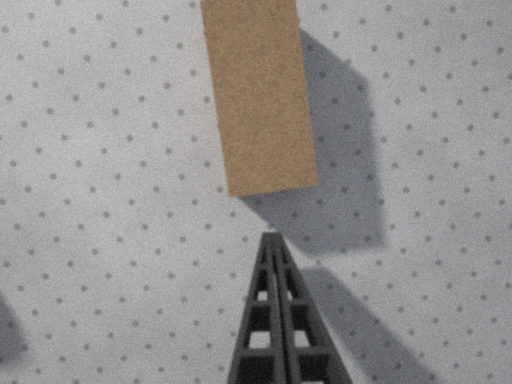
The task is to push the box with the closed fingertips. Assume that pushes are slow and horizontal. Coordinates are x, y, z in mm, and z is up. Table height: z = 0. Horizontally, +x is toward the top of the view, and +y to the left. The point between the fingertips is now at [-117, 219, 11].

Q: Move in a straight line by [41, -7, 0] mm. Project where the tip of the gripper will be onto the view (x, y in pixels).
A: [286, 156]

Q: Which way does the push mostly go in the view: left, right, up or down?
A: up

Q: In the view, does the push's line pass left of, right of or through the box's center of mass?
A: Right of it

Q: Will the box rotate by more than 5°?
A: Yes.

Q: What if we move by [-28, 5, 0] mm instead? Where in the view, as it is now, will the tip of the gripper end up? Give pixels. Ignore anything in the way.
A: [260, 298]
